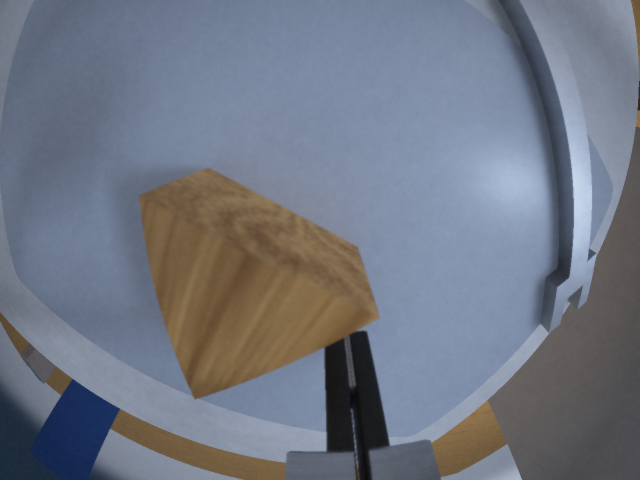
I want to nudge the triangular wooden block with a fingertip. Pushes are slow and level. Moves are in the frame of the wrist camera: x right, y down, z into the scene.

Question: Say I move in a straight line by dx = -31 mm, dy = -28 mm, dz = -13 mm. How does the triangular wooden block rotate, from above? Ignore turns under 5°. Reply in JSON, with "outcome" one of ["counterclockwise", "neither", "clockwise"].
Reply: {"outcome": "neither"}

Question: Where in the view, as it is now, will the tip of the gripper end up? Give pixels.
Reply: (267, 286)

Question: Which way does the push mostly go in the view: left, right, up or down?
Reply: left

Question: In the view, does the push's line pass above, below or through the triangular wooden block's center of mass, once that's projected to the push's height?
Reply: Through it
